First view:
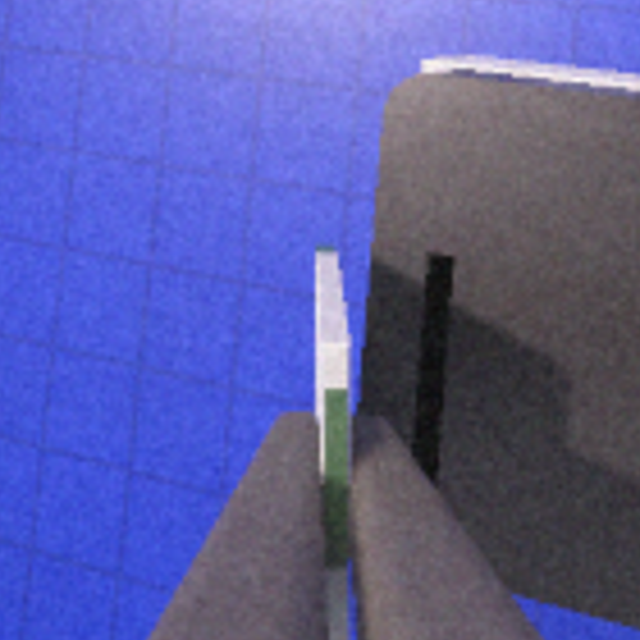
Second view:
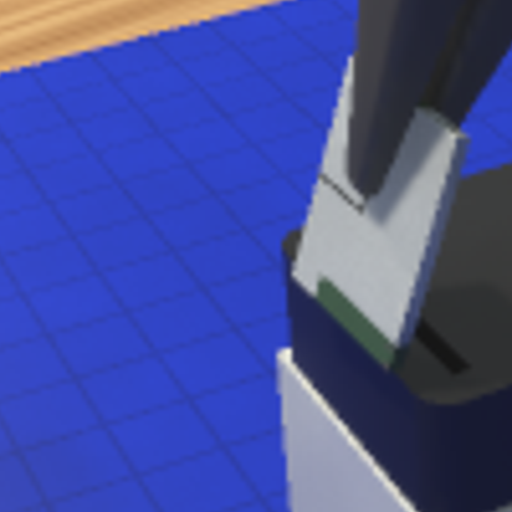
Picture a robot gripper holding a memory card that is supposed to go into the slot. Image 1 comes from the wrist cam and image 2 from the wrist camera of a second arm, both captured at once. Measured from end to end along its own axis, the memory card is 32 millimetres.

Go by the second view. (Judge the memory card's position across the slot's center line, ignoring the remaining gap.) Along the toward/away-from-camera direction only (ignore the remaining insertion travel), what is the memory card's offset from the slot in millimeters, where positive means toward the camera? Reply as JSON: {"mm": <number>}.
{"mm": 4}
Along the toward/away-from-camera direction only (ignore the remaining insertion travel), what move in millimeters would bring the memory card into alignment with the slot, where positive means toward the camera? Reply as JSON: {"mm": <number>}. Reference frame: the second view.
{"mm": -4}
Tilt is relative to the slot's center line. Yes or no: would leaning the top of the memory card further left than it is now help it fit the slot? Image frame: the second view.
yes
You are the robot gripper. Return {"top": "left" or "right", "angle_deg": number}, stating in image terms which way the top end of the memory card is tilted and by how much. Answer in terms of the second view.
{"top": "right", "angle_deg": 17.3}
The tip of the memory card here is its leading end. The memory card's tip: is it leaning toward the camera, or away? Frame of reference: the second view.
toward
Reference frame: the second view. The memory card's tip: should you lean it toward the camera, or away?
away
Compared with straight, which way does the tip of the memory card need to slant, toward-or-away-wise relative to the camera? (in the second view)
Away from the camera
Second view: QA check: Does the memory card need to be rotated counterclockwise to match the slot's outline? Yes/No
No
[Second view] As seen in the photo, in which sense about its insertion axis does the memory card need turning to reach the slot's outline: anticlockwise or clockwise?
clockwise
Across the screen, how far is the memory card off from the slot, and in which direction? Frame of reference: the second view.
9 mm to the left
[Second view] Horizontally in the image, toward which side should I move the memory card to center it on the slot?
The right.
